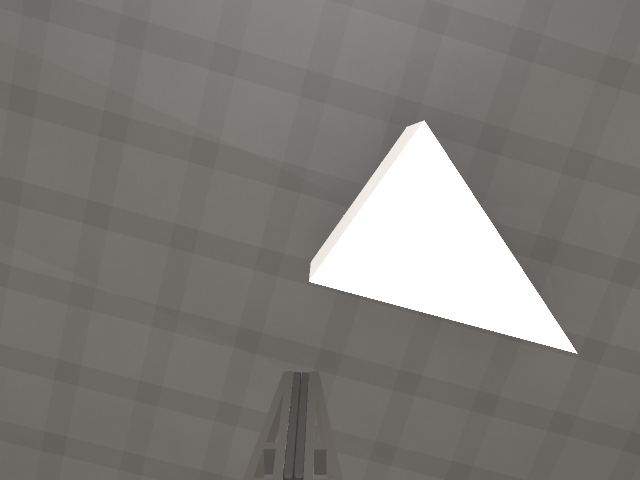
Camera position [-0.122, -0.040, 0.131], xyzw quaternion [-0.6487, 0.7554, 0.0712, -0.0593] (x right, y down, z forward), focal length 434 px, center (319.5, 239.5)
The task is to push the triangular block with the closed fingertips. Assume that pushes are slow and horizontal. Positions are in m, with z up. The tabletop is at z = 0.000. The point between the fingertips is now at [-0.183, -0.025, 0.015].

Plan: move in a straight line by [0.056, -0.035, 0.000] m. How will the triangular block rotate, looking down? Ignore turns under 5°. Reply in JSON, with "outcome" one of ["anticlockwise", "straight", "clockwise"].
{"outcome": "clockwise"}

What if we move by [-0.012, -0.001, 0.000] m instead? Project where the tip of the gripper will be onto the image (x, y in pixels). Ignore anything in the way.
[310, 417]
